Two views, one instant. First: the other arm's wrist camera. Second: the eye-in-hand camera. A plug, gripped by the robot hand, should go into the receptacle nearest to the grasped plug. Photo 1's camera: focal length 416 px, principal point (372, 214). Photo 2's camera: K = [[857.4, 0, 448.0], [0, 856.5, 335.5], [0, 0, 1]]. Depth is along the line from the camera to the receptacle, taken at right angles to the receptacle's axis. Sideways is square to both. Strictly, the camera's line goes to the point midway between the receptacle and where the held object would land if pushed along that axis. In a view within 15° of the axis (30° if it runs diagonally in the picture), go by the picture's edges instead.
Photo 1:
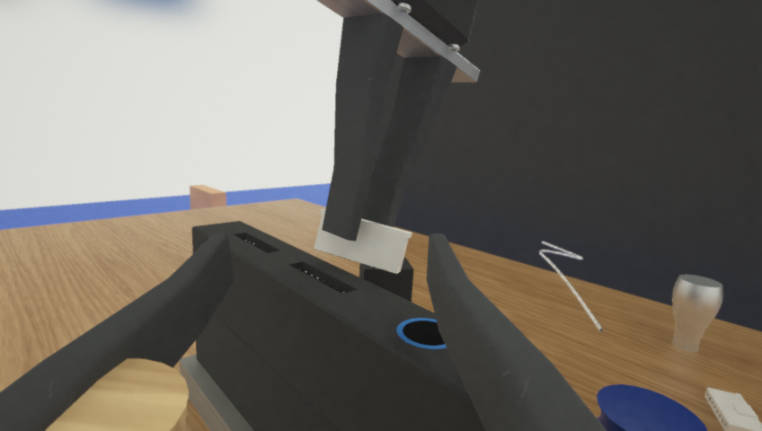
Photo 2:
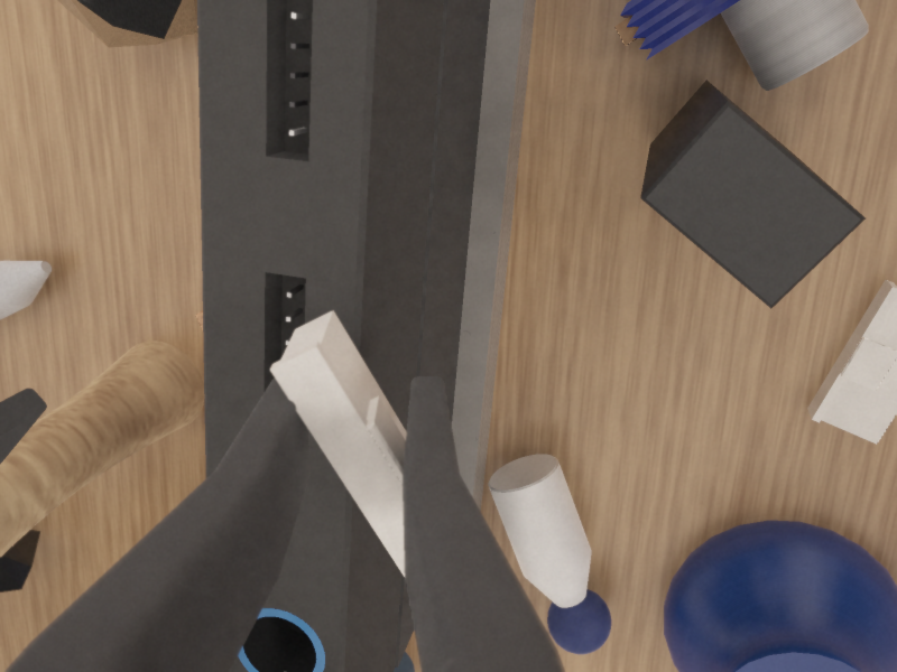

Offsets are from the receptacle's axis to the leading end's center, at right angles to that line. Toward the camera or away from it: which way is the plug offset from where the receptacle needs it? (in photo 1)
Away

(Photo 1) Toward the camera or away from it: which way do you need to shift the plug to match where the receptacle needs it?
Toward

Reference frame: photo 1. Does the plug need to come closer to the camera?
Yes.

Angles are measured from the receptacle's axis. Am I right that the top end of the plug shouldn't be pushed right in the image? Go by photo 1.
Yes

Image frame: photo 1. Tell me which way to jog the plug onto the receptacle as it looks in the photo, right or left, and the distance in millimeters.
Left, 14.2 millimeters

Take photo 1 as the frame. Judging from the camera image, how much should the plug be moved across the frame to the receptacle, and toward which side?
14.2 mm toward the left

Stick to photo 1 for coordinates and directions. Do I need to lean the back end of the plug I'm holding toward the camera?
Yes.
